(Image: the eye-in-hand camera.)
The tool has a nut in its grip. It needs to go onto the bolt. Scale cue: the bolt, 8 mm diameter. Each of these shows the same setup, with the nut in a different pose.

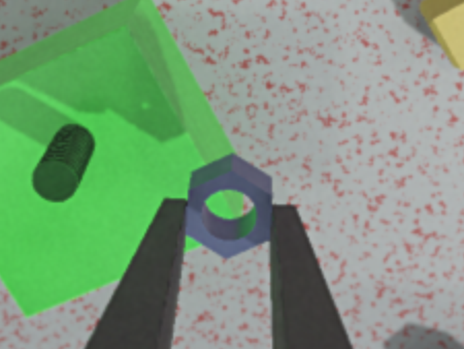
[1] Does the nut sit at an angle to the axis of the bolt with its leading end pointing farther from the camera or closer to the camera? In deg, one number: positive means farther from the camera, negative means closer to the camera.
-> 4
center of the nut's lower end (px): (230, 194)
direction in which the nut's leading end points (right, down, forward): [0.03, -0.22, 0.98]

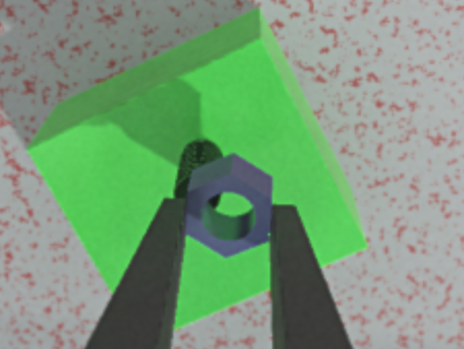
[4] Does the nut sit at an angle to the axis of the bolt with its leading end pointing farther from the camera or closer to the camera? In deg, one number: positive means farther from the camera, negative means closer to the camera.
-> -5
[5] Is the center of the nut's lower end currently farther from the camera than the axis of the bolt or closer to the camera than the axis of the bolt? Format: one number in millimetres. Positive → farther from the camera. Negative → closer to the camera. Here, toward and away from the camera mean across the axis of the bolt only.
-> -1.6
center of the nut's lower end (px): (231, 192)
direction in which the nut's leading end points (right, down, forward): [0.08, -0.30, 0.95]

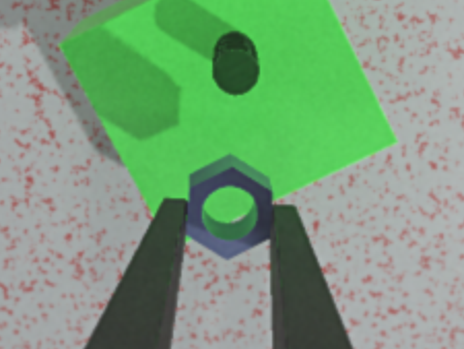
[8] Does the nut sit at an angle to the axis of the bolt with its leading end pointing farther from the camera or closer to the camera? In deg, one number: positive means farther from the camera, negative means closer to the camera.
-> 3
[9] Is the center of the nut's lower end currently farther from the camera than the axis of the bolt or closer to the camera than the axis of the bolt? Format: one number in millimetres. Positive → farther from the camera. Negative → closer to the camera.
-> 19.2
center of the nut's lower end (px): (227, 197)
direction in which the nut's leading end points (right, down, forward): [-0.04, -0.10, 0.99]

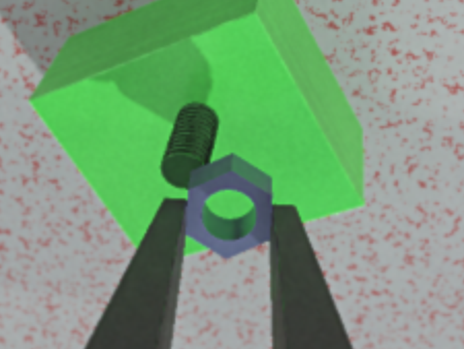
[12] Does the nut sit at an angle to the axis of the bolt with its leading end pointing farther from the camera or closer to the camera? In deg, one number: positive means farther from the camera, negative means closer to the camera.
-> 16
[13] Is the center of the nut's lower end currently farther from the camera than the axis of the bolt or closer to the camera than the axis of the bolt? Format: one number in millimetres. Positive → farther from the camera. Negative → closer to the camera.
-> 0.2
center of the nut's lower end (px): (230, 194)
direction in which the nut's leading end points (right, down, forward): [0.03, -0.22, 0.98]

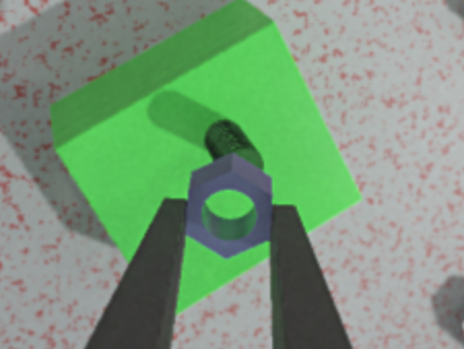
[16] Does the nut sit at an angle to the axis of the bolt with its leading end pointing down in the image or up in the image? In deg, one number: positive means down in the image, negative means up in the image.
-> 0
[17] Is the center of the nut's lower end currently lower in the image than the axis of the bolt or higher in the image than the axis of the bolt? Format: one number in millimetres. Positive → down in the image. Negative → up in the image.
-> -1.5
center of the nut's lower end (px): (230, 194)
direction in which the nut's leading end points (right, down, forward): [0.03, -0.22, 0.98]

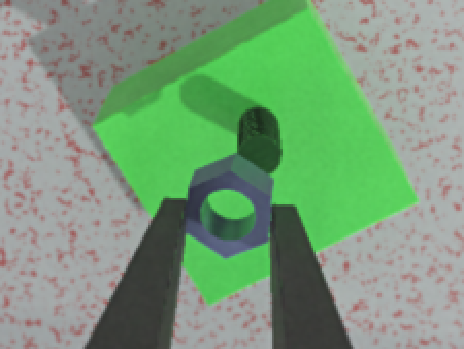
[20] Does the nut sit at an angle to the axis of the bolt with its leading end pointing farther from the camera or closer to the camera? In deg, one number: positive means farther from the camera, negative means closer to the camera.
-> 0
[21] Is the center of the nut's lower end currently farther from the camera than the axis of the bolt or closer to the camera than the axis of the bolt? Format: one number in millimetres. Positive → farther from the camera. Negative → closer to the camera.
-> 2.0
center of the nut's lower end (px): (233, 194)
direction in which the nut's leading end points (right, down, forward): [0.13, -0.21, 0.97]

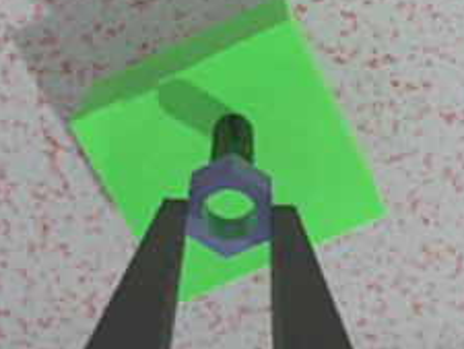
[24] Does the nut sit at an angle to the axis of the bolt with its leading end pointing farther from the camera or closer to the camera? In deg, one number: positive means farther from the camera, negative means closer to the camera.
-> 0
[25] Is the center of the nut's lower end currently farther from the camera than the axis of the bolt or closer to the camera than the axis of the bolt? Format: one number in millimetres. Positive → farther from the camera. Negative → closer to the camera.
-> 0.0
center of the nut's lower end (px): (230, 194)
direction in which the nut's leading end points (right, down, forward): [0.03, -0.22, 0.98]

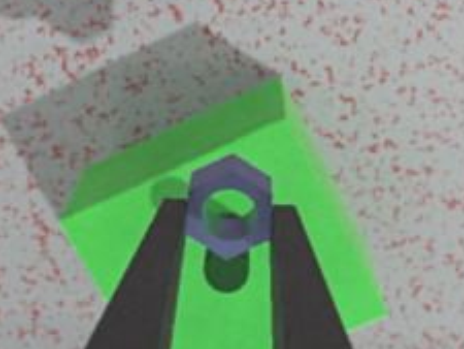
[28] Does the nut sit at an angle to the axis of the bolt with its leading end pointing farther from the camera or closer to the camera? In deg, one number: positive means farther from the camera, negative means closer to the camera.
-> 0
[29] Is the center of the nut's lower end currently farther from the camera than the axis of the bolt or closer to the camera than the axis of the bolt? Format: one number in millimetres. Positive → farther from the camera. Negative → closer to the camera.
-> -15.9
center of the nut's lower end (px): (230, 194)
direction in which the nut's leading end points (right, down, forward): [0.03, -0.21, 0.98]
